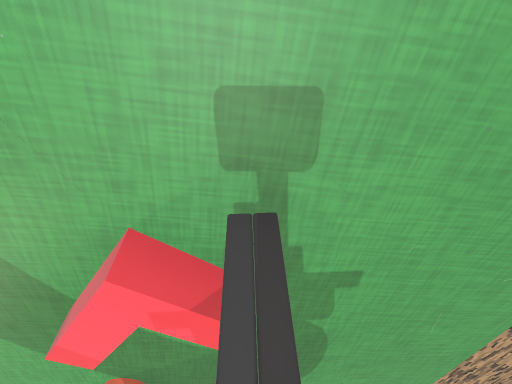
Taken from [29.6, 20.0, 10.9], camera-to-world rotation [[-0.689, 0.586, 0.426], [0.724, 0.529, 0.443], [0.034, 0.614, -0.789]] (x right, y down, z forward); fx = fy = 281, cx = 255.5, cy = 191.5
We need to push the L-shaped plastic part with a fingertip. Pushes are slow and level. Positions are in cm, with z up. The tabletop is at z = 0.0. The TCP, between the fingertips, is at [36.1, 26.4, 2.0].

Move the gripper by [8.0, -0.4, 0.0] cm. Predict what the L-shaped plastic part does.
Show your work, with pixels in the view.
The push goes from [253, 230] to [150, 301].
In the view, it goes mostly left.
The center of mass is at [141, 304]. Projected to the push's height, it's at [140, 309].
The push's line passes through the center of mass.
Pushing left, through the center of mass, slides it with almost no turn.
Answer: It slides along with almost no turn.
